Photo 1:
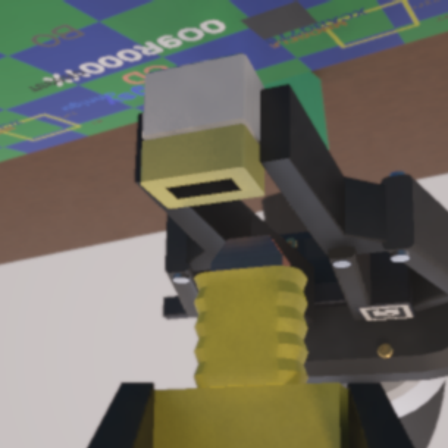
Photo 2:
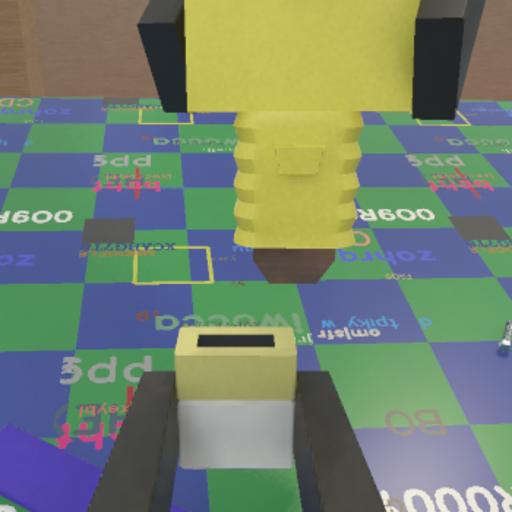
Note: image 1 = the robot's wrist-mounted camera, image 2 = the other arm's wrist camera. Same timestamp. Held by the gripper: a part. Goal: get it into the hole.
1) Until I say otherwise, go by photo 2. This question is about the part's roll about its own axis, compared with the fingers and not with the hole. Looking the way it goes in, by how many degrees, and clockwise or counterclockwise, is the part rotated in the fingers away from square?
It's rotated 17.3° counterclockwise away from square.

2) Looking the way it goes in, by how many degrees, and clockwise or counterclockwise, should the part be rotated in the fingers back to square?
It should be rotated 17.3° clockwise back to square.

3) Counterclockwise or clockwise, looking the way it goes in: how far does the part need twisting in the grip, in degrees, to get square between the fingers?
clockwise, 17.3 degrees

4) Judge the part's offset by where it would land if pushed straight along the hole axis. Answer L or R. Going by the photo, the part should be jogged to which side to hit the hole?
L

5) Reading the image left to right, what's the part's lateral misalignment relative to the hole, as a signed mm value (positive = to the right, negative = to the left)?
+9.8 mm

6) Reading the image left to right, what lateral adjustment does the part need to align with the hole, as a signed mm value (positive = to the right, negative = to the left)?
-9.8 mm
